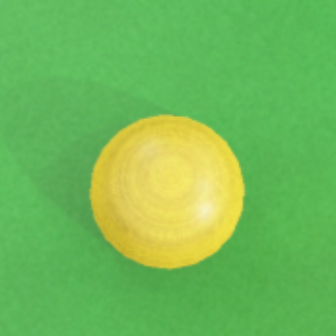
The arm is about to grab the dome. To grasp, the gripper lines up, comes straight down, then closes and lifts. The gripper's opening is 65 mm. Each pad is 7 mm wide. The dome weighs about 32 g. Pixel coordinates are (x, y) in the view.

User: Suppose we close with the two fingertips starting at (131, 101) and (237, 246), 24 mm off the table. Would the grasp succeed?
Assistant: No.
